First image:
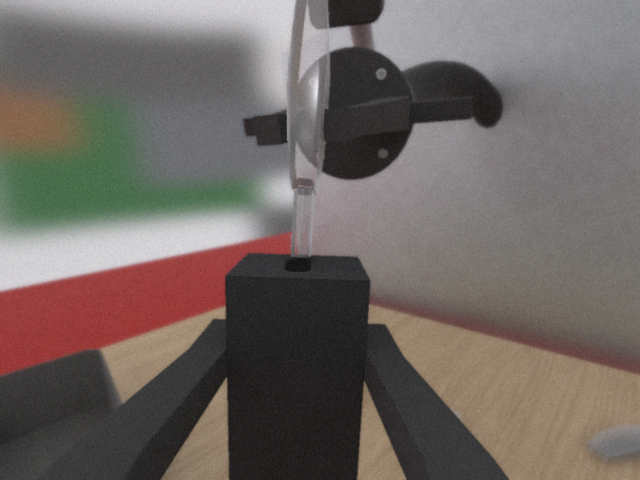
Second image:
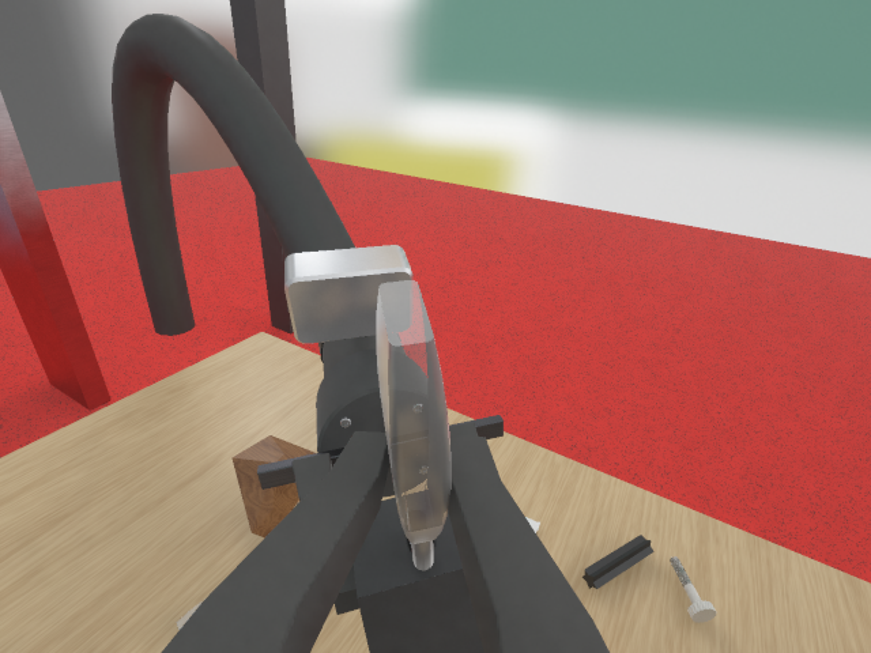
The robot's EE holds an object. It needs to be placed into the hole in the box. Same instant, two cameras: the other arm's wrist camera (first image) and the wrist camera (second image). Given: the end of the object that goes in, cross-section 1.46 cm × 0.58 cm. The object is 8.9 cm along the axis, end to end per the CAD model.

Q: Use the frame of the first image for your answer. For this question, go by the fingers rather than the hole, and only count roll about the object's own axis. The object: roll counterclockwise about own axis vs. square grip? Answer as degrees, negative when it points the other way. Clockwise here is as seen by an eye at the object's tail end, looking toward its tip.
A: 14

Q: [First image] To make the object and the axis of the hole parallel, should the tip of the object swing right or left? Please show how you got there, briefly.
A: Tip at [301, 256]
50 mm back along its center line: [309, 105]
If it were straight, that would be at [305, 95]
The difference has a component of 4.6 px right
At about 3.16 px/mm, that's 4.6 / 3.16 = 1.5 mm
Its tail end leans asin(1.5 / 50) = 2° that way, so its tip points left
Answer: Right

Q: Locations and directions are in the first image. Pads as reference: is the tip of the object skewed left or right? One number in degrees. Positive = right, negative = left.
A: -2

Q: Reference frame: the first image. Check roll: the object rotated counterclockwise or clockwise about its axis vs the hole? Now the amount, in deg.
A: 4 degrees clockwise

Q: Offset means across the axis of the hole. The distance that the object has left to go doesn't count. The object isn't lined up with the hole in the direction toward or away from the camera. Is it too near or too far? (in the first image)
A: Too far

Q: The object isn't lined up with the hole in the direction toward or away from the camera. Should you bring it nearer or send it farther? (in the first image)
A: Nearer

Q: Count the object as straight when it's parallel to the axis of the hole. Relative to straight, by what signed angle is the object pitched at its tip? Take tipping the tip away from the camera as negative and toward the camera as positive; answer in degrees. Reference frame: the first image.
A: +10°
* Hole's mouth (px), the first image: [298, 264]
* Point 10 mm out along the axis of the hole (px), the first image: [299, 233]
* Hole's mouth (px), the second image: [418, 531]
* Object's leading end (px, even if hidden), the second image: [420, 546]
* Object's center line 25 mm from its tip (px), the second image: [418, 503]
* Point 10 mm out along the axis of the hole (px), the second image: [416, 510]
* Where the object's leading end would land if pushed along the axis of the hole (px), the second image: [421, 548]
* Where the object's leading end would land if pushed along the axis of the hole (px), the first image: [301, 260]
